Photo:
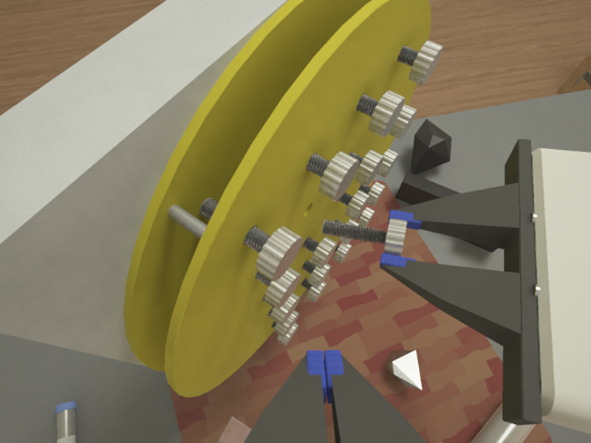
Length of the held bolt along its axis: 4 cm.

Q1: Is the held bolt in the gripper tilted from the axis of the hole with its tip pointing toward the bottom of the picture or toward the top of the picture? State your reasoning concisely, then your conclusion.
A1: Tip at (323, 226)
30 mm back along its center line: (383, 237)
If it were straight, that would be at (375, 258)
The difference has a component of 22.1 px toward the top of the picture
At about 2.06 px/mm, that's 22.1 / 2.06 = 10.7 mm
Its rear end leans asin(10.7 / 30) = 21° that way, so its tip points toward the bottom of the picture
Answer: down
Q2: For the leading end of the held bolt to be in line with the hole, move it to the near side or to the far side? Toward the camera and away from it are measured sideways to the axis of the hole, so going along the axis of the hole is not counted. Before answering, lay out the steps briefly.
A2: Tip at (323, 226), hole at (308, 209)
Gap along the axis ≈ 12.4 mm
Pushed straight in, it lands at (303, 214)
Its miss has a component of 1.5 px to the near side
Scale that way ≈ 0.47 px/mm
Offset = 1.5 / 0.47 = 3.2 mm
Answer: far side
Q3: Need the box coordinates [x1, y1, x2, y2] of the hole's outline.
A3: [303, 202, 312, 216]
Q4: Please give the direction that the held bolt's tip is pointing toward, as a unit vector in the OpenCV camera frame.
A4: [-0.94, -0.16, 0.29]
